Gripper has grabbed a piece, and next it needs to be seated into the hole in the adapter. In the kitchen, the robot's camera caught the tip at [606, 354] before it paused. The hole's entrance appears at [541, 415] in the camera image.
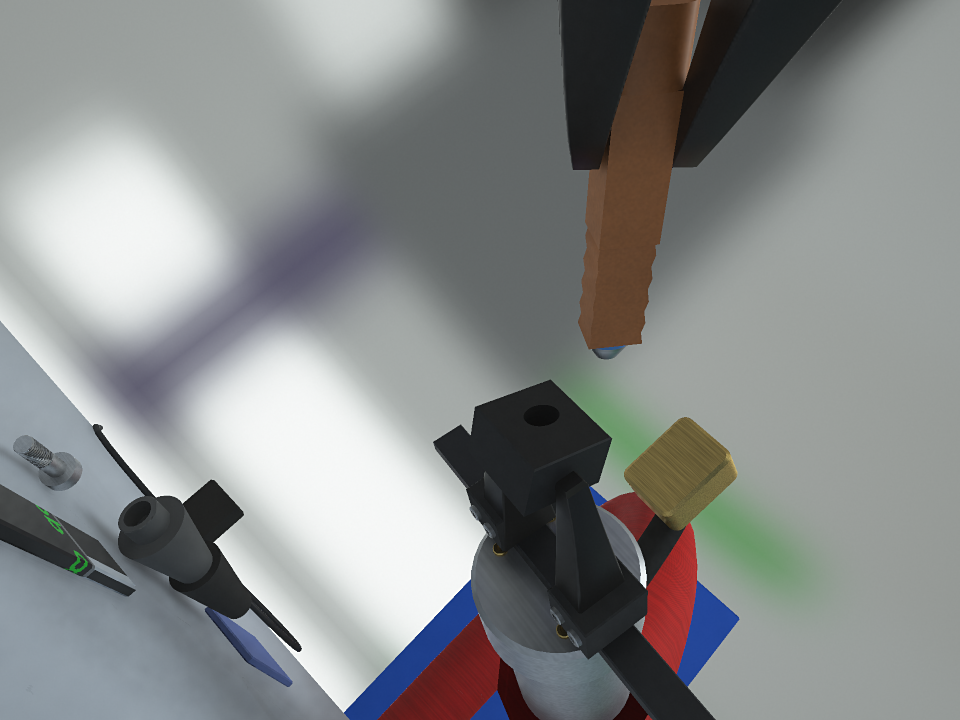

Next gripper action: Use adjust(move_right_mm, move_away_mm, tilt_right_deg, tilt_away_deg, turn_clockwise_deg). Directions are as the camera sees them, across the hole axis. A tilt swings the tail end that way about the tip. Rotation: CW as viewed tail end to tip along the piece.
adjust(-11.1, 4.6, 7, 4, -25)
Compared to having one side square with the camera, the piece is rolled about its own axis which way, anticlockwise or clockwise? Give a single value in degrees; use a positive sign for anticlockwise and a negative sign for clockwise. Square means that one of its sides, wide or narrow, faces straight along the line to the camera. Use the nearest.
20
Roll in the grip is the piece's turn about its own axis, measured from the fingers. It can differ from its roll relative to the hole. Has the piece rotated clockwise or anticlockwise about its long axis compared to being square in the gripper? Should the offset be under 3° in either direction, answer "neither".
Anticlockwise
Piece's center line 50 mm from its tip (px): [633, 135]
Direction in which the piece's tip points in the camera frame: [0.02, 0.75, 0.66]
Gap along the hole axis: 26 mm
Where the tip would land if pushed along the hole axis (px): [583, 438]
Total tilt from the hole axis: 8°
